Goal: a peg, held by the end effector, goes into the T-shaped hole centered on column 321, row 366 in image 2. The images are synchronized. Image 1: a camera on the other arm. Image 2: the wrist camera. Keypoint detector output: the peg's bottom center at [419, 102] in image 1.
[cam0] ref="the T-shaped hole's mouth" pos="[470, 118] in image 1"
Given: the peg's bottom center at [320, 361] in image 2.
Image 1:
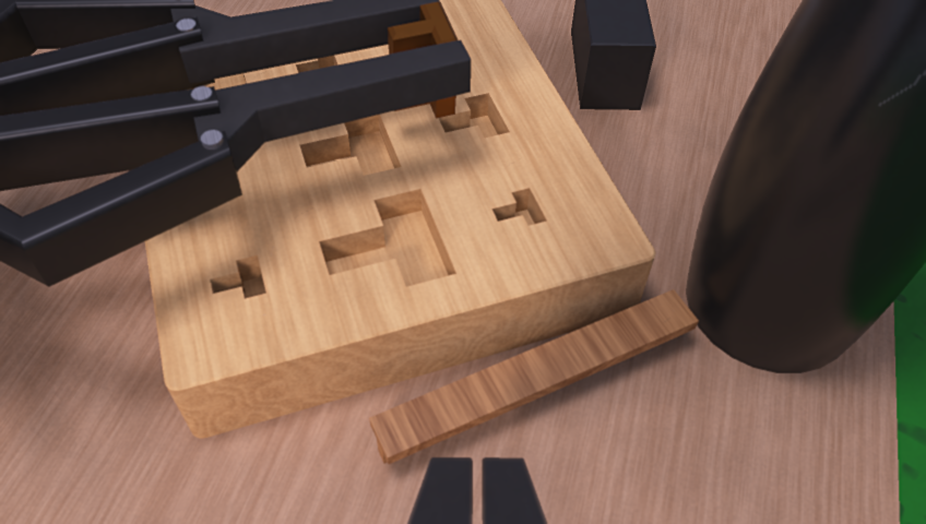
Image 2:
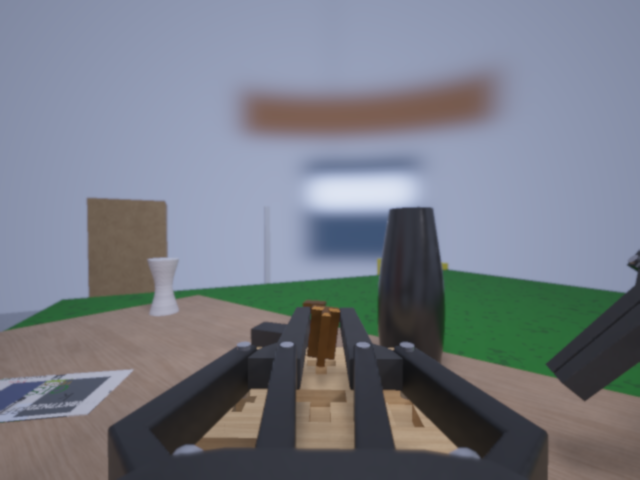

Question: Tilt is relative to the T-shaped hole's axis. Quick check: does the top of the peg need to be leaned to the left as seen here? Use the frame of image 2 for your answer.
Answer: Yes.
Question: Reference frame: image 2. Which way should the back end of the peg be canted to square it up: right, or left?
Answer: It should be canted left.
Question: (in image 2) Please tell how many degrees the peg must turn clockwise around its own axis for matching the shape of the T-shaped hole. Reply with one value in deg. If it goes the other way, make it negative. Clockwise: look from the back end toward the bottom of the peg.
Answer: 0
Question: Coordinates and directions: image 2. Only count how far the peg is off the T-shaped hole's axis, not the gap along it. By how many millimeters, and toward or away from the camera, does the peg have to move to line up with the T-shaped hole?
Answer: 15.3 mm away from the camera.
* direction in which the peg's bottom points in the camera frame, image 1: [-0.05, 0.52, 0.85]
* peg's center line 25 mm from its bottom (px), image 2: [325, 316]
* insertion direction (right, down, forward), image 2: [0.00, 1.00, 0.02]
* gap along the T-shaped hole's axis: 10.2 mm
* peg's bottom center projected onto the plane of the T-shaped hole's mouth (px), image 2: [320, 380]
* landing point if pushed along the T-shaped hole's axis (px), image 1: [420, 129]
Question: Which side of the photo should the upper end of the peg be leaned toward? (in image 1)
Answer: The left.
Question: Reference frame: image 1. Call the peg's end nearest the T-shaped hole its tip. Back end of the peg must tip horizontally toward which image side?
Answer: Left
